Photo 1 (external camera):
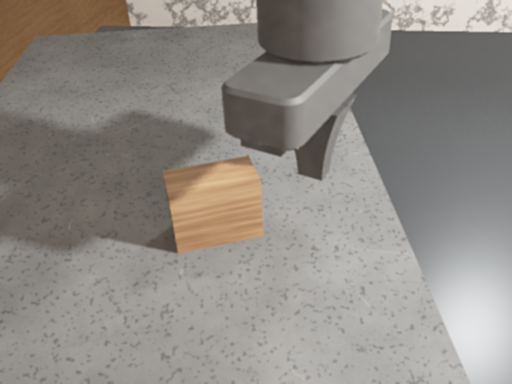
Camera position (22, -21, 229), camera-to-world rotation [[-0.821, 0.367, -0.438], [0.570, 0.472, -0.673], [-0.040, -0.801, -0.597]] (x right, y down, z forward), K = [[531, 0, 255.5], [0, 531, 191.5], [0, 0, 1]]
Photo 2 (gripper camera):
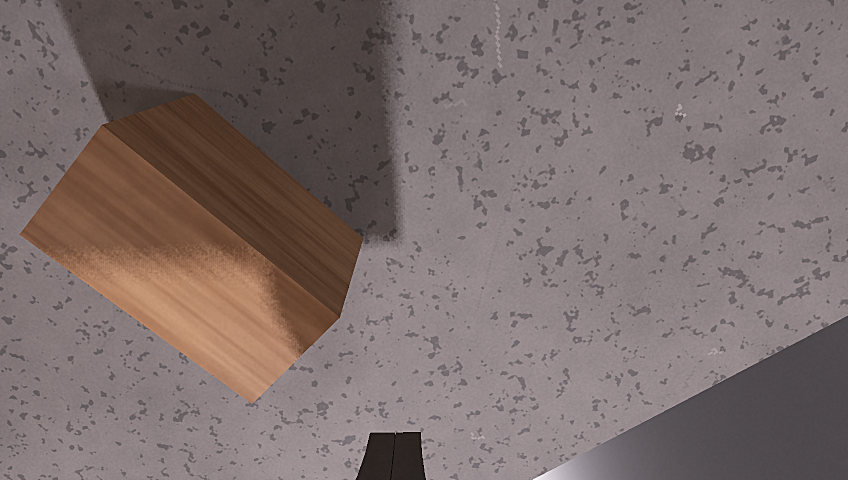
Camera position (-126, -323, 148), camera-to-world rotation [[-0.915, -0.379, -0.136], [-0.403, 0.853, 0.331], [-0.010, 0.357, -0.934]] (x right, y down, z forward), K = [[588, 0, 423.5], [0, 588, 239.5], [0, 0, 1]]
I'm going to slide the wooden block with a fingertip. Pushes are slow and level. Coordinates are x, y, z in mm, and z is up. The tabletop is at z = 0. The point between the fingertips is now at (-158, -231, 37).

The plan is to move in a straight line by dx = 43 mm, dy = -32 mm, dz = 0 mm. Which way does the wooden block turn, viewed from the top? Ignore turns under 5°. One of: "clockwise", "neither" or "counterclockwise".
counterclockwise

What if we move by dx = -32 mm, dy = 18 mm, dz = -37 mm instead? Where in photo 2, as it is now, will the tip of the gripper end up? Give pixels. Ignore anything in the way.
(475, 451)

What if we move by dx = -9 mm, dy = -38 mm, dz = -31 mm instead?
(488, 281)
